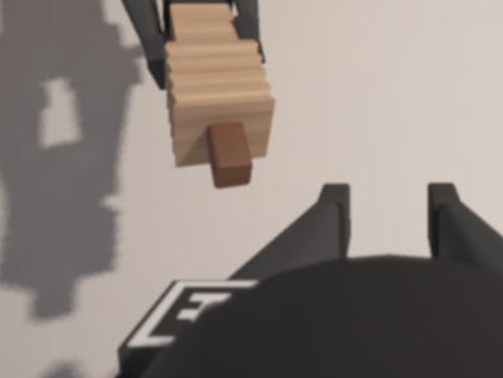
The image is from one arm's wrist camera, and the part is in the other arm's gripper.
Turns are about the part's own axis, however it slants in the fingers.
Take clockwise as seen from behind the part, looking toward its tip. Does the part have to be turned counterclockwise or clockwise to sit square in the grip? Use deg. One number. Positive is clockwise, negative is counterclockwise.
17

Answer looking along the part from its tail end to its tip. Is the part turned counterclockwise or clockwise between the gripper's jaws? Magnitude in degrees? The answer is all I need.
Counterclockwise, 17°

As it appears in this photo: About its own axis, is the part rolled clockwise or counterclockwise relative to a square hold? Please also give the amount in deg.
Clockwise, 17°
